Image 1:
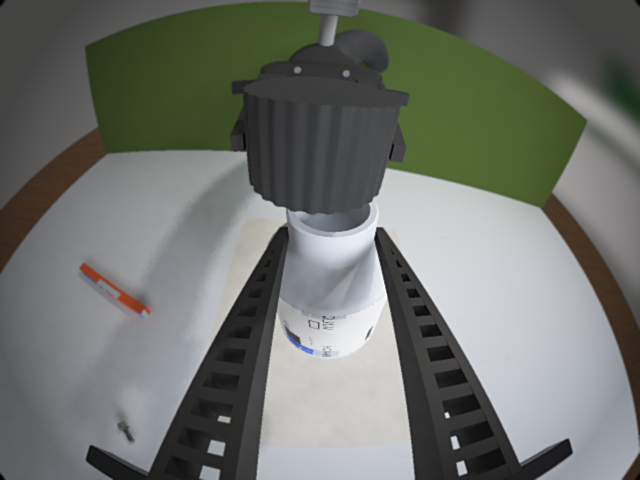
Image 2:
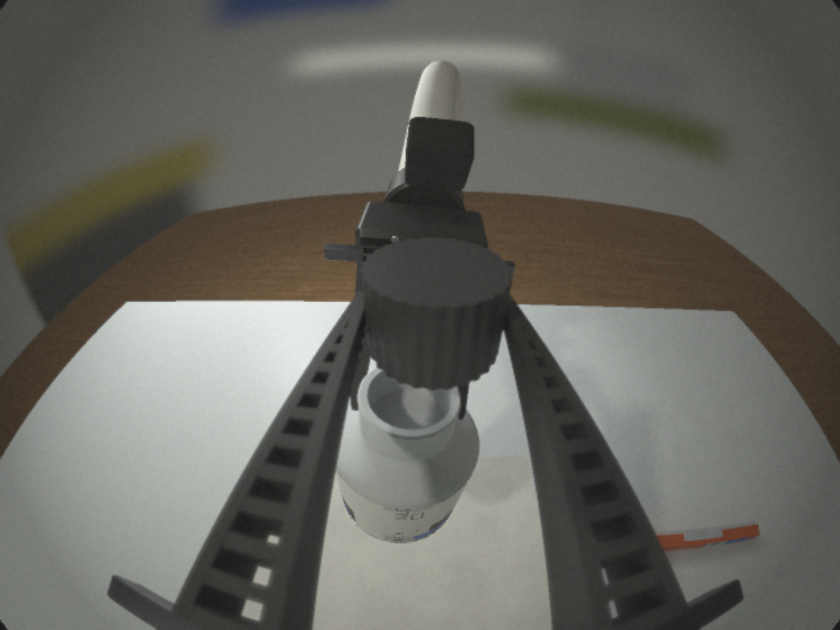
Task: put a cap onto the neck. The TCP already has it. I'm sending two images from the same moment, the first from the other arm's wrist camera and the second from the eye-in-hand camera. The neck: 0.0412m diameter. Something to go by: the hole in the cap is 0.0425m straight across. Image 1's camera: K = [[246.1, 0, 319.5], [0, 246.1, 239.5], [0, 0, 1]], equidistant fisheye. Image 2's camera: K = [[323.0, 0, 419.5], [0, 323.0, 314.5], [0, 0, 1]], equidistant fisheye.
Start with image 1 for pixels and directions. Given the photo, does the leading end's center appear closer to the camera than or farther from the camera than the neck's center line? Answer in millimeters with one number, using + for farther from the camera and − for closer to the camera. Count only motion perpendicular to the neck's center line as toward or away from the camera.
-8
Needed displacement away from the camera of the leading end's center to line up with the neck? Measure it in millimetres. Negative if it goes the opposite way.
8
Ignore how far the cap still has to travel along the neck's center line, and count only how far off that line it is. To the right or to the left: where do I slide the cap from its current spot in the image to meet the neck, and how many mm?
To the right, 7 mm
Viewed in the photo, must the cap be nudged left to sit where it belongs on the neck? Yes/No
No
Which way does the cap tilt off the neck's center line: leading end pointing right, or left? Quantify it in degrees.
5 degrees left
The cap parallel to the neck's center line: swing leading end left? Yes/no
No
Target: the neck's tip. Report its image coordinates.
(332, 206)
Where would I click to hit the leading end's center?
(315, 172)
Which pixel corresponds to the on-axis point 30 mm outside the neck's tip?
(334, 142)
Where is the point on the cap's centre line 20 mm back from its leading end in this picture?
(320, 120)
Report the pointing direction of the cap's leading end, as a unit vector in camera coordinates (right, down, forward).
[-0.08, 0.70, 0.71]
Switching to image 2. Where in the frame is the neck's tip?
(409, 394)
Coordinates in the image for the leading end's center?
(433, 341)
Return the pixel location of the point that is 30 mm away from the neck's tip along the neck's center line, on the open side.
(416, 336)
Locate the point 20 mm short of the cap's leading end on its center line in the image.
(435, 295)
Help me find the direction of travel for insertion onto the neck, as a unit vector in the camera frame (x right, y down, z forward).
[-0.09, 0.81, 0.58]
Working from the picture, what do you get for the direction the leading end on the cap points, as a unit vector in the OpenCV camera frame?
[-0.01, 0.82, 0.58]
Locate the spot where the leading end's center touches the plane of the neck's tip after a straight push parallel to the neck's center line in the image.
(427, 380)
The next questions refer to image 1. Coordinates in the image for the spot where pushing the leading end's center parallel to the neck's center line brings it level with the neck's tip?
(316, 217)
